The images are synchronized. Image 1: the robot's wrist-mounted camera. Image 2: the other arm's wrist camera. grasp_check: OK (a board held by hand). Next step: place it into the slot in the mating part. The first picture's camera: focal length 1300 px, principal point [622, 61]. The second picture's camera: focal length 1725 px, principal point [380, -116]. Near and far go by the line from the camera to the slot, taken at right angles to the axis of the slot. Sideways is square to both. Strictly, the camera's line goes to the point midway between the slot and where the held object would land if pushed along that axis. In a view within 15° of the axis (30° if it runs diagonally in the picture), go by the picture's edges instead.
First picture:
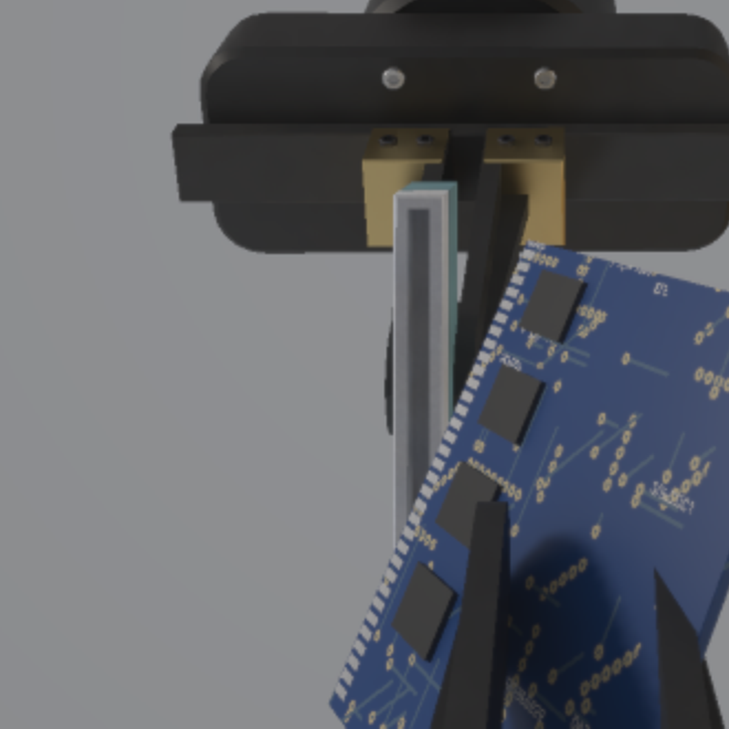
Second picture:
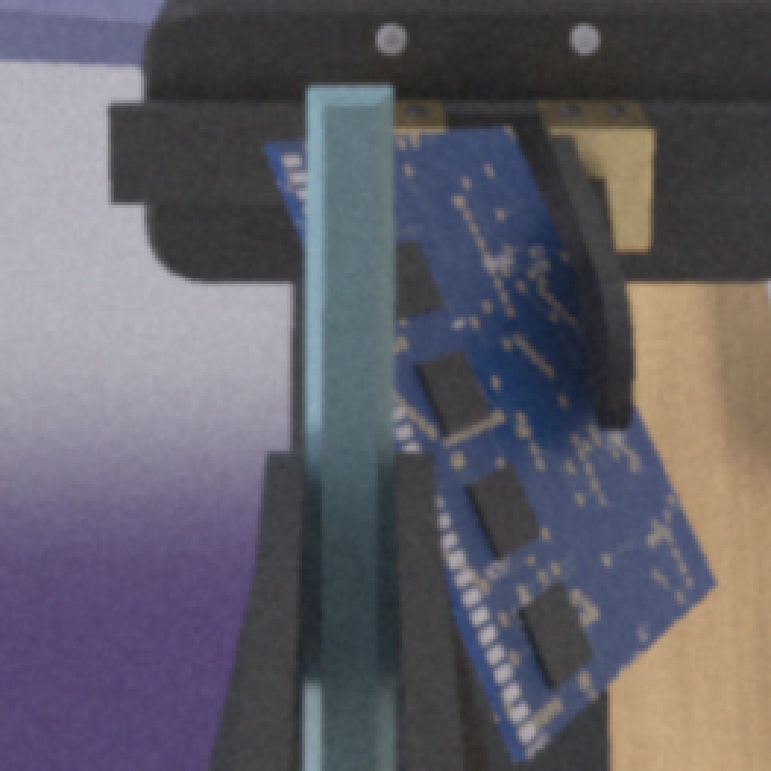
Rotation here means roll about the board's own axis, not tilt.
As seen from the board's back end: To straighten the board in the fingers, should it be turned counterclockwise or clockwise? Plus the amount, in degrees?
Counterclockwise, 26°
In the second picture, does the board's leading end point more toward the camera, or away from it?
Toward
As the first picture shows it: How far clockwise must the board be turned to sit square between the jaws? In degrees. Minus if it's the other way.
-26
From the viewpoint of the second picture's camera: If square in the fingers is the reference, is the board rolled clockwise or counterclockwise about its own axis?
Counterclockwise
